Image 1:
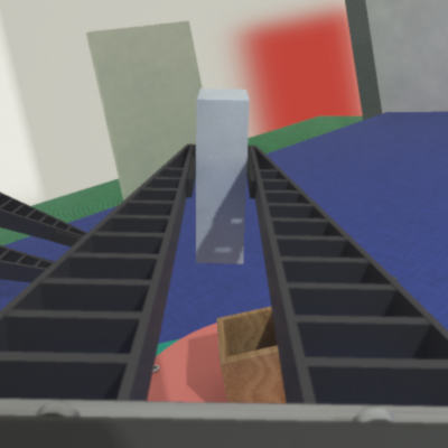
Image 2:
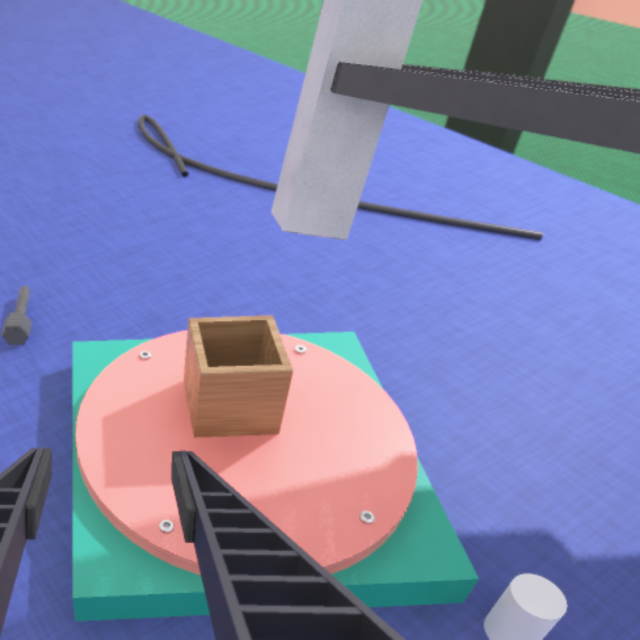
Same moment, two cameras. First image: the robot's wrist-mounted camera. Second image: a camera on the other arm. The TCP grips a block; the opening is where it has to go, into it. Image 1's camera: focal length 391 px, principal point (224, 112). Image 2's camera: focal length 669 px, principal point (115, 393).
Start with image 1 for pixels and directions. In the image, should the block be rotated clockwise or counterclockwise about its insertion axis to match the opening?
counterclockwise
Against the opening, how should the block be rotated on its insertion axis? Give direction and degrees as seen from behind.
Anticlockwise 5°
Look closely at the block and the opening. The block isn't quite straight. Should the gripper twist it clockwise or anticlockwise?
anticlockwise
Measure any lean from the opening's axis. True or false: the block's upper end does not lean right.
false
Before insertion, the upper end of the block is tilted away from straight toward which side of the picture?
Right
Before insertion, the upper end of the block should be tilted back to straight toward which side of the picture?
Left
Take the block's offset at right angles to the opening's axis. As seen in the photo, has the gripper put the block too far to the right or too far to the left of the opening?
It has put it too far to the left.
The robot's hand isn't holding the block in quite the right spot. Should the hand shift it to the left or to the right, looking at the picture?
It should shift it to the right.
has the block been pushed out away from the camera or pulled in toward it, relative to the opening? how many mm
pulled in toward the camera, 13.9 mm
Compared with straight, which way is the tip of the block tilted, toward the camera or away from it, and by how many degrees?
Away from the camera, 9°
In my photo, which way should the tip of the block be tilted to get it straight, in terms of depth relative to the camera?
Toward the camera
